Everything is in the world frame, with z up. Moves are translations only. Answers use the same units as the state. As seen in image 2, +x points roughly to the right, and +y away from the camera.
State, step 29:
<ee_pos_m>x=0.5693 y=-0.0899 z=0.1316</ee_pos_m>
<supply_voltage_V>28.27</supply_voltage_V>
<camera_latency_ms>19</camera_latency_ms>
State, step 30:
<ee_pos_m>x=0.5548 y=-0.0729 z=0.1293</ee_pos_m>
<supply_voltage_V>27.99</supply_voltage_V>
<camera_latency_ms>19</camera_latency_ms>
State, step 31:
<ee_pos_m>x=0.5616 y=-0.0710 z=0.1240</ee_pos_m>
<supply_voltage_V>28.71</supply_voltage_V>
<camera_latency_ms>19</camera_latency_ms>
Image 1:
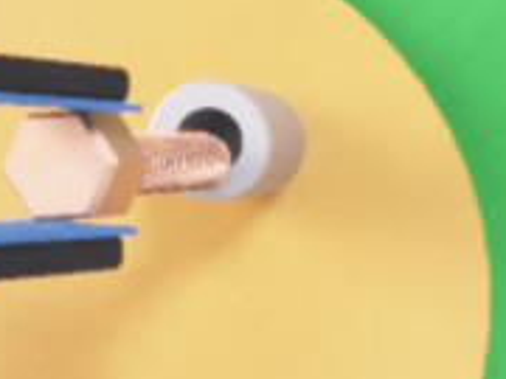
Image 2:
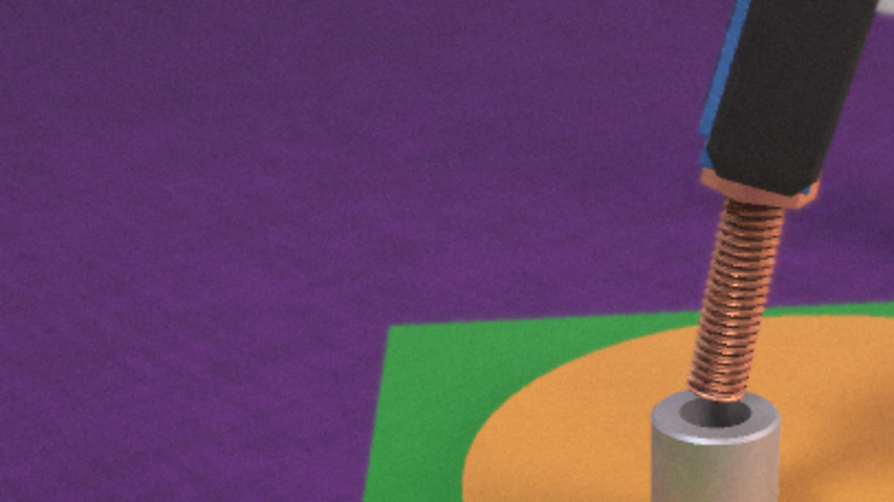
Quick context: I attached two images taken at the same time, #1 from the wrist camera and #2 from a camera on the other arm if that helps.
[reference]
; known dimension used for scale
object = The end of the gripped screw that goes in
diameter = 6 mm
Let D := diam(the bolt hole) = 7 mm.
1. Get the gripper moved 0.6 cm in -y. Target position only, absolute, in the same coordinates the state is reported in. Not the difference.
x=0.5616 y=-0.0770 z=0.1240
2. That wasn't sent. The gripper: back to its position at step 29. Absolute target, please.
x=0.5693 y=-0.0899 z=0.1316
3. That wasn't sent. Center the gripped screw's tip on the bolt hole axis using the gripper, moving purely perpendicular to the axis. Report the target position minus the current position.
x=-0.0003 y=-0.0022 z=0.0000
